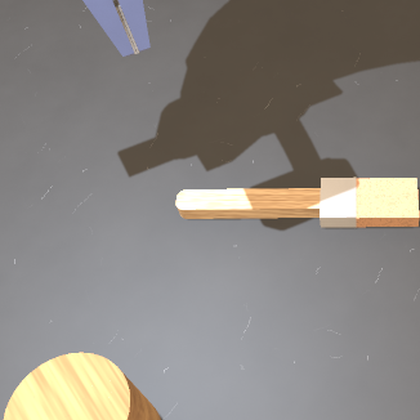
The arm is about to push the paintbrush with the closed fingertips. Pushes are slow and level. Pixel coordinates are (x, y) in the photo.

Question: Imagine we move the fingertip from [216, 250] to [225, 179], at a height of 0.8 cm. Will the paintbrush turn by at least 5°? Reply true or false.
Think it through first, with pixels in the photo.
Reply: In the photo, it goes mostly up.
The center of mass is at [315, 202].
The push's line passes left of the center of mass.
Pushing up, left of the center of mass, turns it clockwise.
Answer: true
